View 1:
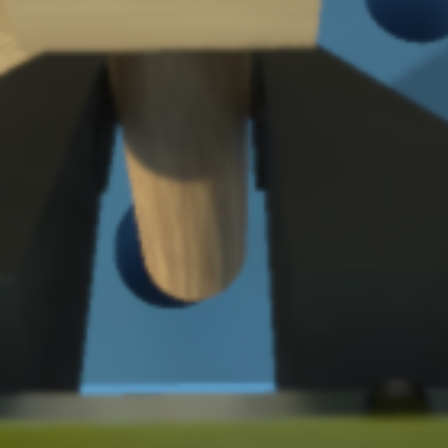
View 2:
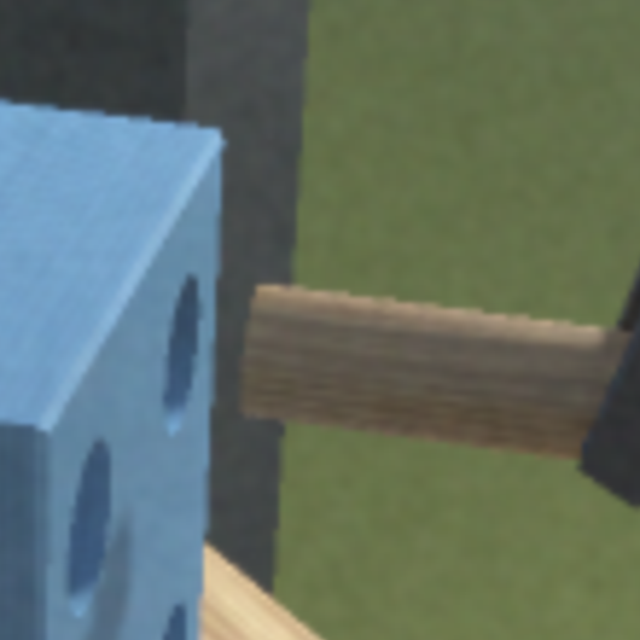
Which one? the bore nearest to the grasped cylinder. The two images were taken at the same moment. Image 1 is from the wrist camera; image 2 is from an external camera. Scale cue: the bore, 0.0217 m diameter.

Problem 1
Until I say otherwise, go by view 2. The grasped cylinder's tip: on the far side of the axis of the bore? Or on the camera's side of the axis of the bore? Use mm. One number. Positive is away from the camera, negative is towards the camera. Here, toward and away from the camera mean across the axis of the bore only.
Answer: -5.5
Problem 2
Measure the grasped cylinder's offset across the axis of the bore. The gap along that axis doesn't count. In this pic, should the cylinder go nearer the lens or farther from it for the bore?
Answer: Farther
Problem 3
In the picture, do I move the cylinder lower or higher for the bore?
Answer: Move it lower in the picture.
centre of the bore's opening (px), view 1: [173, 244]
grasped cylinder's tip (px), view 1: [195, 245]
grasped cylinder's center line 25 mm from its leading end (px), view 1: [190, 182]
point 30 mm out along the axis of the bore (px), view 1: [165, 173]
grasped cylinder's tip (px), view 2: [254, 350]
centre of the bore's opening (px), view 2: [182, 354]
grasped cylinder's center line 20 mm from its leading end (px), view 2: [402, 369]
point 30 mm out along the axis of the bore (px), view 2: [400, 383]
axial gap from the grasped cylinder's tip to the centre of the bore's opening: 10.6 mm
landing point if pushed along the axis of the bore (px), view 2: [176, 339]
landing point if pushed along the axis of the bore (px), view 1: [196, 267]
